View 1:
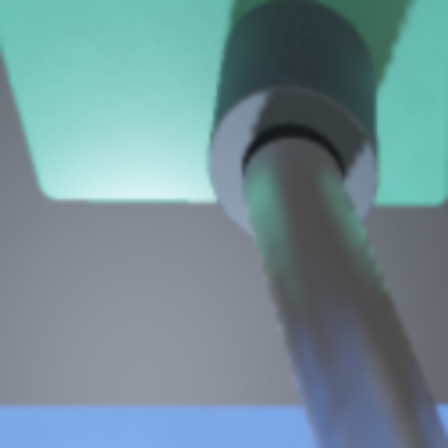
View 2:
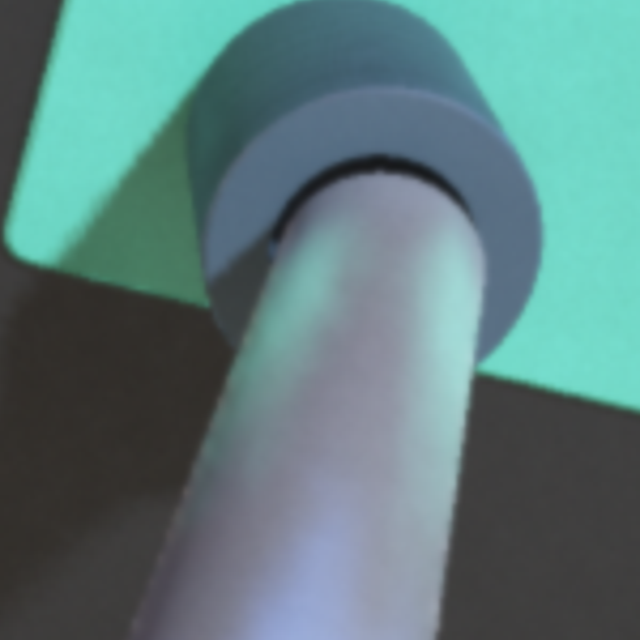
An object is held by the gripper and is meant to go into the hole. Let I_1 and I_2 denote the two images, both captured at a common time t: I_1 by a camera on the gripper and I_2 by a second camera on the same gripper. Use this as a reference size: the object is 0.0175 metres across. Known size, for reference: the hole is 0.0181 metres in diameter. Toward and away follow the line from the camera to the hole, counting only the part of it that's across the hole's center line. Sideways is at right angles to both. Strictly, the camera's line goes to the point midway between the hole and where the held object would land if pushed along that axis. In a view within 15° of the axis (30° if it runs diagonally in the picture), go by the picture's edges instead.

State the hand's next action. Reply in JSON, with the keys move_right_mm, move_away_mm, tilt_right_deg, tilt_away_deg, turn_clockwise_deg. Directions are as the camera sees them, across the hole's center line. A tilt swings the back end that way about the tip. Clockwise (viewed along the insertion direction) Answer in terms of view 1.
{"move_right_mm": 0.0, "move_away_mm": -0.1, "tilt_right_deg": -11, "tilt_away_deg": 5, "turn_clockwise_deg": 0}
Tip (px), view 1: [292, 189]
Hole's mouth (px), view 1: [293, 174]
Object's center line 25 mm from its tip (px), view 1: [319, 266]
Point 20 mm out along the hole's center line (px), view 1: [290, 240]
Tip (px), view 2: [379, 271]
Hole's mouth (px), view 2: [371, 253]
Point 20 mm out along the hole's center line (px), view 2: [402, 340]
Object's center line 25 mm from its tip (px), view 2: [350, 385]
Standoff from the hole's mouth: 4.7 mm
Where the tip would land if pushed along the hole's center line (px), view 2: [372, 253]
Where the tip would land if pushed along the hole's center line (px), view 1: [293, 175]
